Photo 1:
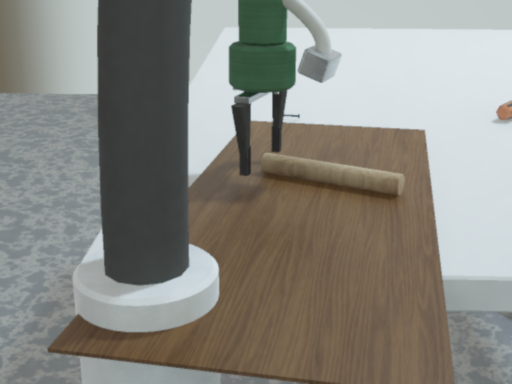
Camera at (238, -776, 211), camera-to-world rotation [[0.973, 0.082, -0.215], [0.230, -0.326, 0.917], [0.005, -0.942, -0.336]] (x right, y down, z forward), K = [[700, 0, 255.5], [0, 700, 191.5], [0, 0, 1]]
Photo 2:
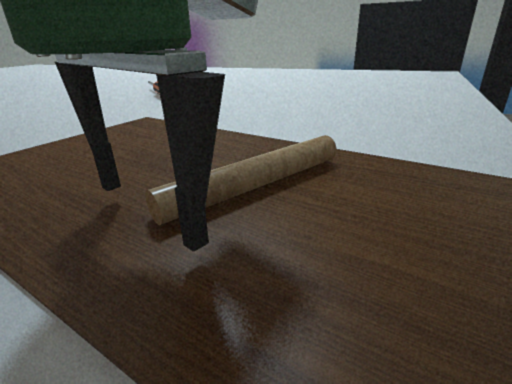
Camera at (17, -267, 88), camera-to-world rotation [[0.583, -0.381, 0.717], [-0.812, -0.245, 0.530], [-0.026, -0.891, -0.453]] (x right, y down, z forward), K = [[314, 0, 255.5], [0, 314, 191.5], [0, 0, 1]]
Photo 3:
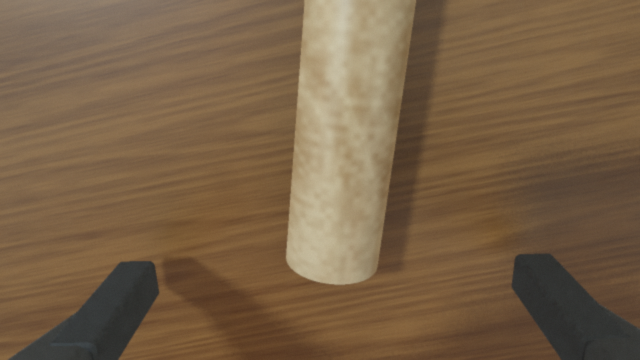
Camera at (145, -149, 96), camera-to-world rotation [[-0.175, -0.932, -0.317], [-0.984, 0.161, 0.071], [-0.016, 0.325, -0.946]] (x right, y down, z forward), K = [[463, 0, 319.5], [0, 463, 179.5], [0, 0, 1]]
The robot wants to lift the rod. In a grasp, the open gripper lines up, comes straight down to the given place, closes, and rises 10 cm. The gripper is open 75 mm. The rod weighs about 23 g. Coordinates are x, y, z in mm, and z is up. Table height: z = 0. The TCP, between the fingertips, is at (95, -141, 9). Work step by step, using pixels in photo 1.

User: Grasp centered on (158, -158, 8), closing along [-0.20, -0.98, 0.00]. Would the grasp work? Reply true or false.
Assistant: Open fingertips: (309, 186) and (336, 163)
Their height above the table: 8 mm
Way in: clear.
The fingers overlap it by 11 mm from their tips.
Width at the pads: 19 mm
Once gripped, the pads press on it head-on.
Weight: about 23 g
Center of mass: (330, 173), 6 mm horizontally from the middle of where it's gripped
The pads can hold that.
Answer: true
